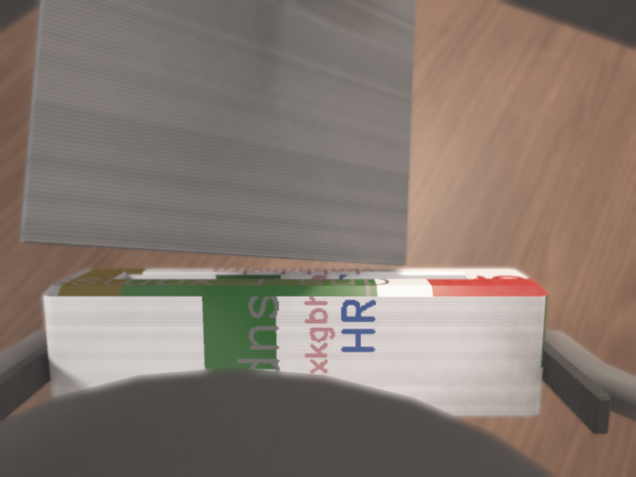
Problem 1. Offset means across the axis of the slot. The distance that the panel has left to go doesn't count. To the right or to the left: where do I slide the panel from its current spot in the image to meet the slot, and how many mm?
To the right, 7.8 mm
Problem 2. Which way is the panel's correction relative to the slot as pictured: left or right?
Right
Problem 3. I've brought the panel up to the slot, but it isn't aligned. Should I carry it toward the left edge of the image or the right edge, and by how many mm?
The right edge, 7.8 mm
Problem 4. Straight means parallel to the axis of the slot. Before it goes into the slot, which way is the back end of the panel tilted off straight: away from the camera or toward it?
The back end is tilted 13° away from the camera.
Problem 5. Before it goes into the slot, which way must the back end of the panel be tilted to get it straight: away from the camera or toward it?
The back end must be tilted 13° toward the camera.
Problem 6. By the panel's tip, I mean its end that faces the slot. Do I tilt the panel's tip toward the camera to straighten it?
No.
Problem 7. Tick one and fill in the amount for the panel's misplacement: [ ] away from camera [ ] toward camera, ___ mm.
Toward camera, 14.1 mm
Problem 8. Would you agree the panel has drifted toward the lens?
Yes
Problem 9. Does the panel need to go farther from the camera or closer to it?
Farther from the camera, by 14.1 mm.
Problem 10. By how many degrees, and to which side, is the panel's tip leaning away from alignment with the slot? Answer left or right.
4 degrees, left
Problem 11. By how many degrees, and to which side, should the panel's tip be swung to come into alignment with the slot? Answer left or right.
4 degrees, right
